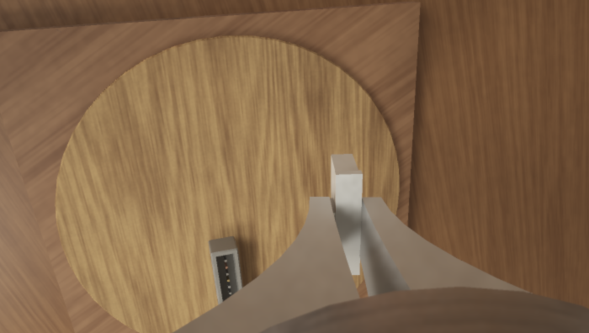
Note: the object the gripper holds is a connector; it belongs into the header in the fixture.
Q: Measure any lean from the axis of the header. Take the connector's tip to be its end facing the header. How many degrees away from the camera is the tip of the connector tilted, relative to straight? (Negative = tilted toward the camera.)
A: 5°
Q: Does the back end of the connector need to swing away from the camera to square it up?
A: Yes
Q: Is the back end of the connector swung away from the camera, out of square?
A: No
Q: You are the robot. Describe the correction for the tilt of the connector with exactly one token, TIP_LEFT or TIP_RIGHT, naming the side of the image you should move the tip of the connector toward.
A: TIP_LEFT
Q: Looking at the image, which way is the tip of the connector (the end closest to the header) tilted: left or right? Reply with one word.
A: right
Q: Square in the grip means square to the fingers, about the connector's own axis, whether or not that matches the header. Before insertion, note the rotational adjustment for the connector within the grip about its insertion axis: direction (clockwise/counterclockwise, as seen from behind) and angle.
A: Clockwise, 3°
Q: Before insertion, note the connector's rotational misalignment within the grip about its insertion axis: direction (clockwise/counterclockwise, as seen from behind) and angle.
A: Counterclockwise, 3°
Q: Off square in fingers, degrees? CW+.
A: -3°
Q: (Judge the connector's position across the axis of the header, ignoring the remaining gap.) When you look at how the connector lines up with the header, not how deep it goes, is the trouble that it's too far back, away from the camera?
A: No
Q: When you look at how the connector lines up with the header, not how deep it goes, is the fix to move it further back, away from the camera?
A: Yes
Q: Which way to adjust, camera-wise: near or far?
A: Far.
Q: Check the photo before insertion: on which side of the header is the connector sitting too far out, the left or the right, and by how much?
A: The right, 38 mm
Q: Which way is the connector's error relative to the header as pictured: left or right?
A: Right
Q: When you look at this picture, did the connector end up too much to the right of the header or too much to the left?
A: right
